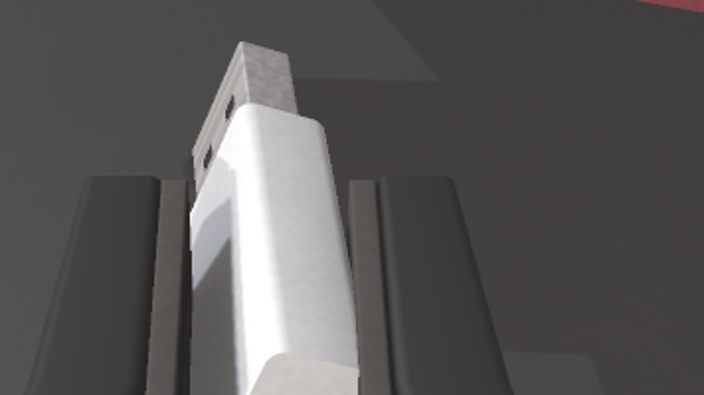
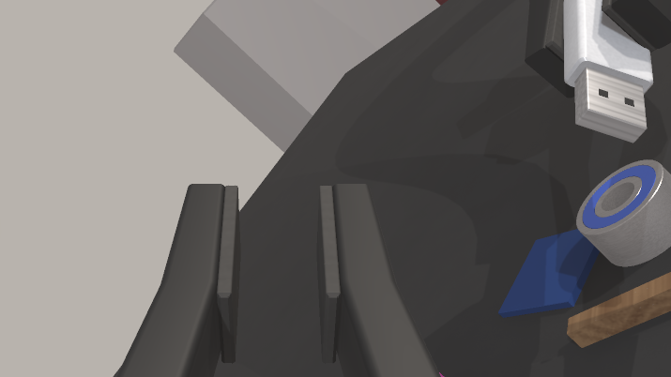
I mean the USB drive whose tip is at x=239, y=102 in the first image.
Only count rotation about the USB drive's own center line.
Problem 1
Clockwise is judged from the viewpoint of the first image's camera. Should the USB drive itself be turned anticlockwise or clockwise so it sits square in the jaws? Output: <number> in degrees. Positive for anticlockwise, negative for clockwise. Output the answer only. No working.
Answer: 21
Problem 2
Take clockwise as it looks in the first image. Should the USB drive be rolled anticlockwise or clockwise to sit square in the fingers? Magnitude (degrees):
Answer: 21° anticlockwise
